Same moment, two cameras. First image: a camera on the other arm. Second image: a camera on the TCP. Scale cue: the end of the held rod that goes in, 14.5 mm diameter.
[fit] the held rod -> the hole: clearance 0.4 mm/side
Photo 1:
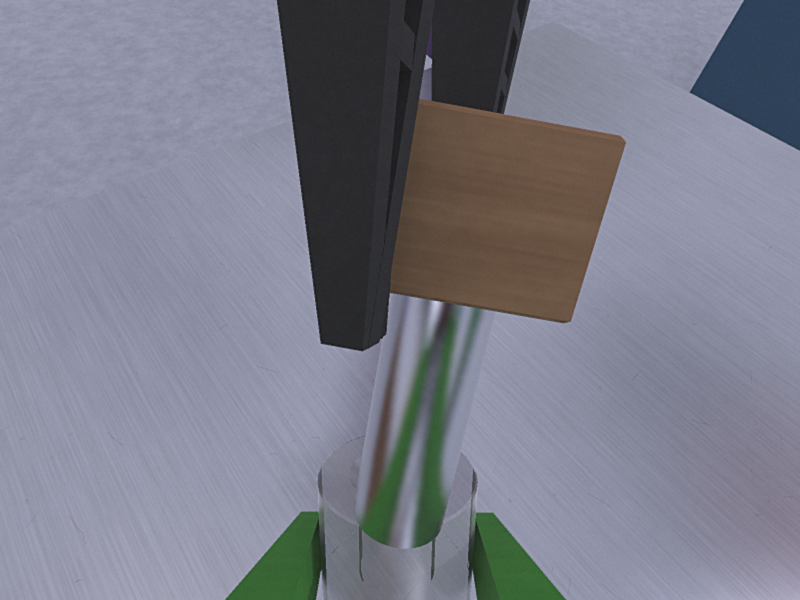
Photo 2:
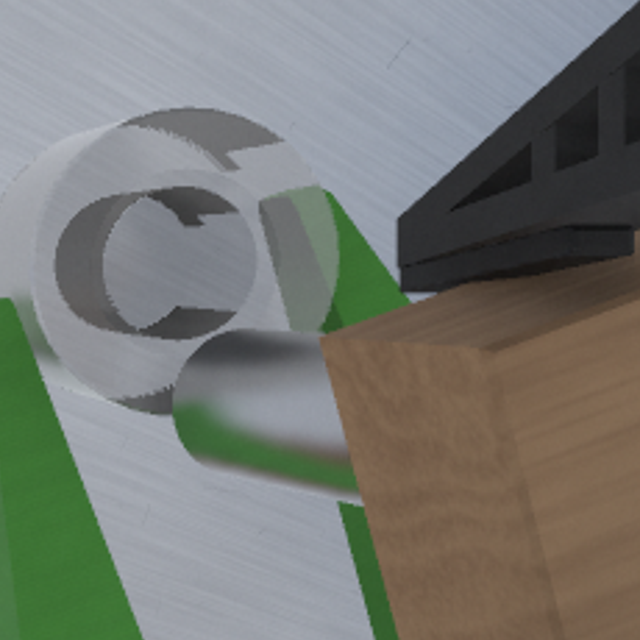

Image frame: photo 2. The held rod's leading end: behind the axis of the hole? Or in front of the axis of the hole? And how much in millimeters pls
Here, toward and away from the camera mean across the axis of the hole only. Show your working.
Photo 2: tip at (238, 402), hole at (184, 263)
Photo 1: tip at (397, 514), hole at (397, 472)
Let g be the gap along the axis, d the offset away from photo 2's camera, and s the offset downward in photo 2
s ≈ 12.7 mm
In photo 2 it looks 5.6 mm out along the axis: 0.29 g + 0.95 d - 0.11 s = 5.6
In photo 1 it looks -6.4 mm out along the axis: 0.81 g - 0.27 d - 0.52 s = -6.4
Solving: g = 2.5 mm, d = 6.6 mm
Final answer: 6.6 mm behind
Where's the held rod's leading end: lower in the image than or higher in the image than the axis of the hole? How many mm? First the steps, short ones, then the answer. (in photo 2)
Tip at (238, 402), hole at (184, 263)
Gap along the axis ≈ 2.4 mm
Pushed straight in, it lands at (230, 400)
Its miss has a component of 130.1 px toward the bottom of the picture
Scale that way ≈ 10.21 px/mm
Offset = 130.1 / 10.21 = 12.7 mm
Final answer: 12.7 mm lower
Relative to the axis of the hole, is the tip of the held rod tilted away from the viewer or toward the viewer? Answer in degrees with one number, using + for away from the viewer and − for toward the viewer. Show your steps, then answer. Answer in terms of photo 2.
If it were straight, the held rod would be seen about 19° from end-on
It's seen about 29° from end-on
Its back end leans 29 - 19 = 10° away from the viewer, so its tip points toward the viewer
Final answer: -10
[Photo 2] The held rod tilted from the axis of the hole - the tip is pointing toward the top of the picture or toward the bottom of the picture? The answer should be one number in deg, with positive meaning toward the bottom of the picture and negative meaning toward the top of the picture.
2
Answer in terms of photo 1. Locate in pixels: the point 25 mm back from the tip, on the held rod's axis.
(426, 377)
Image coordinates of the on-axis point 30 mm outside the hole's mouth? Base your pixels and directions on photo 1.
(399, 323)
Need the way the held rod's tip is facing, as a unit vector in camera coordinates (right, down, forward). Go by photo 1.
[-0.17, 0.93, 0.32]
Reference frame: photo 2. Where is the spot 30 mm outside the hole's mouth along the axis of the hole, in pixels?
(296, 264)
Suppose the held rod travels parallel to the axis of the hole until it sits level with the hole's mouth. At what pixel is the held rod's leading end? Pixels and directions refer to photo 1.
(397, 527)
